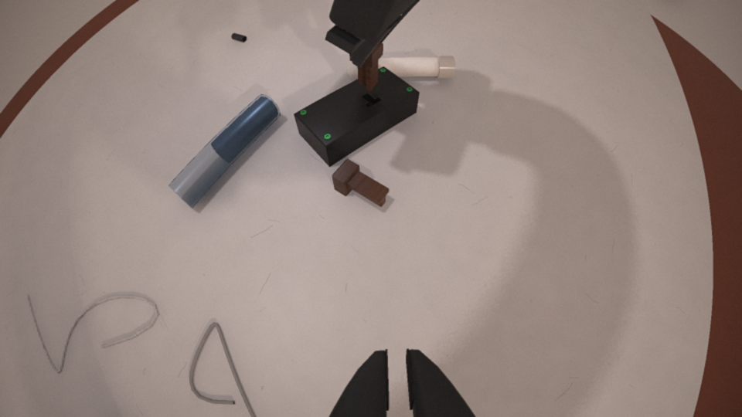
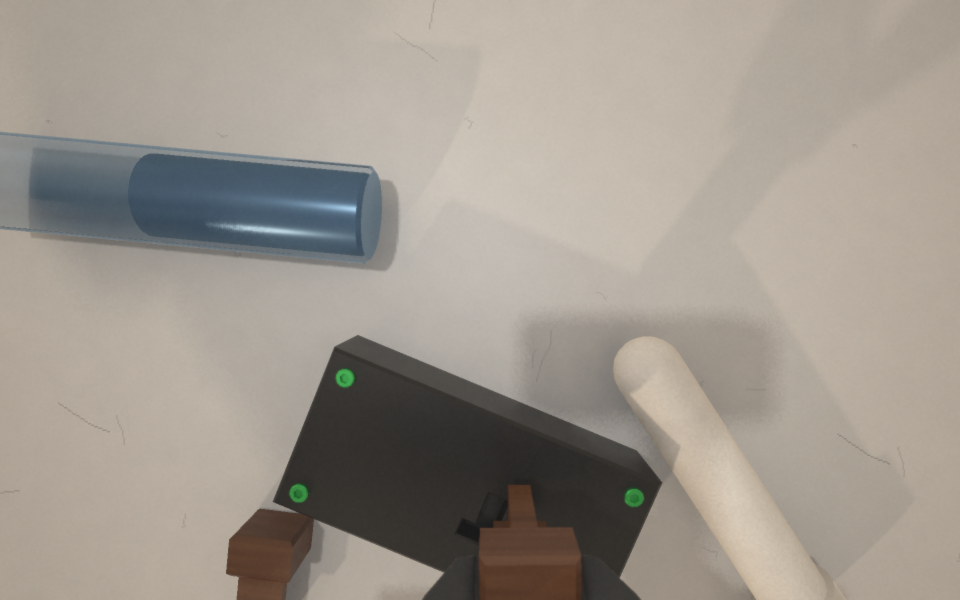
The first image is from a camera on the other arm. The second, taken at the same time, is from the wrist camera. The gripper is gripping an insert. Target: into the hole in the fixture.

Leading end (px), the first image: (367, 84)
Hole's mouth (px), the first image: (369, 98)
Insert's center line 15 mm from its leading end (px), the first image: (366, 68)
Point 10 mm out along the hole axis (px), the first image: (369, 88)
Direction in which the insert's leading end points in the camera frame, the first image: [0.00, 0.45, 0.89]
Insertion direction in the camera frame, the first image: [0.00, 0.45, 0.89]
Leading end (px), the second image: (519, 509)
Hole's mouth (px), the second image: (489, 521)
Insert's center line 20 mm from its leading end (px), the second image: (524, 557)
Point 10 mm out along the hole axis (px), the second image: (489, 542)
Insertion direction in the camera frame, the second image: [0.02, -0.06, 1.00]
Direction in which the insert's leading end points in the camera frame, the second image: [0.02, -0.06, 1.00]
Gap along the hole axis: 6.1 mm
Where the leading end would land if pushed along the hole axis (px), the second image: (517, 497)
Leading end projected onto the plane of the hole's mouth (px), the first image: (367, 90)

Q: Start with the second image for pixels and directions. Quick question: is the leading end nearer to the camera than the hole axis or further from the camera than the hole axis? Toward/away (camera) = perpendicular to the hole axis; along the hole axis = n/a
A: Nearer

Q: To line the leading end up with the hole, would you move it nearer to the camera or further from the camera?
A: Further

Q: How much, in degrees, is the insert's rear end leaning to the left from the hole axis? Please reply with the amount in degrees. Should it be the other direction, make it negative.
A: 0.0

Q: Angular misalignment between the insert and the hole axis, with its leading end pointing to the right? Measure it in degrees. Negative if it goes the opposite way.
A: 0.0

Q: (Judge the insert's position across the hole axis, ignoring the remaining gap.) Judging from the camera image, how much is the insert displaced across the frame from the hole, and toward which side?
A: 7.0 mm toward the right

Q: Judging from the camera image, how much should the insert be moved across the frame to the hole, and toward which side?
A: 7.0 mm toward the left

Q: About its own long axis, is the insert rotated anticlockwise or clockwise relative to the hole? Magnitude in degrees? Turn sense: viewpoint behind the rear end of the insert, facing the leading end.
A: 23.5 deg anticlockwise

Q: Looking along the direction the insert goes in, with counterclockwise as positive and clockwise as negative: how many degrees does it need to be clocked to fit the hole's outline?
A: -23.5°

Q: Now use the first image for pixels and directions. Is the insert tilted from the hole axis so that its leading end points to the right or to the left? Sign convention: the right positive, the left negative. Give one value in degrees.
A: 0.0
